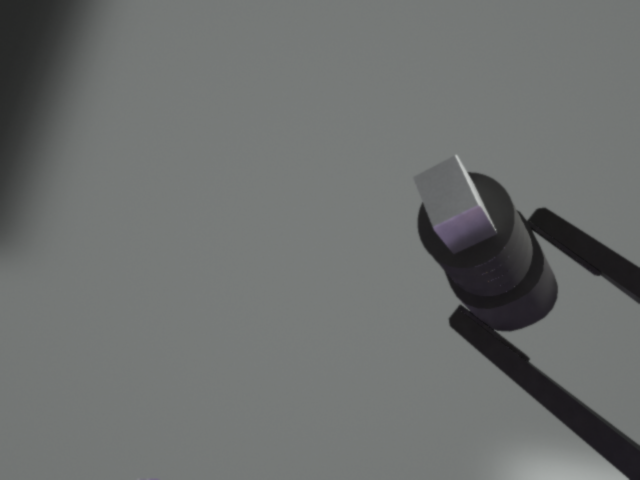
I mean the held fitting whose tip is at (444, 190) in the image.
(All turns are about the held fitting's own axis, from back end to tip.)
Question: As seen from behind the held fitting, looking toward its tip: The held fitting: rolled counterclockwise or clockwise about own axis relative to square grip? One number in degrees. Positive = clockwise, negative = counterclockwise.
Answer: -27

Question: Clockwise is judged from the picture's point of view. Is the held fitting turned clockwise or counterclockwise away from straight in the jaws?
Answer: clockwise

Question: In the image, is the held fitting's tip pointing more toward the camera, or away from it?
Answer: toward

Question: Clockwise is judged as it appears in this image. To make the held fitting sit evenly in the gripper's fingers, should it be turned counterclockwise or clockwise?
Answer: counterclockwise

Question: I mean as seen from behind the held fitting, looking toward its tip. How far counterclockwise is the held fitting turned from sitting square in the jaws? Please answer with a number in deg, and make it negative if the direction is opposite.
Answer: 27
